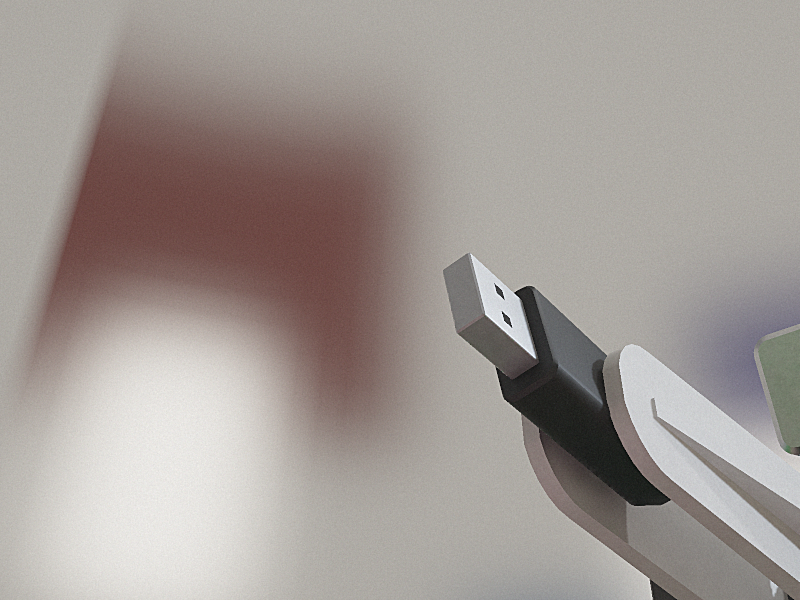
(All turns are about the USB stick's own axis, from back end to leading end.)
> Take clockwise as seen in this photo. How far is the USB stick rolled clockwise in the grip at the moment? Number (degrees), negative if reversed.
-10
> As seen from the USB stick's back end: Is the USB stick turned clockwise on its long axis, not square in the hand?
Yes
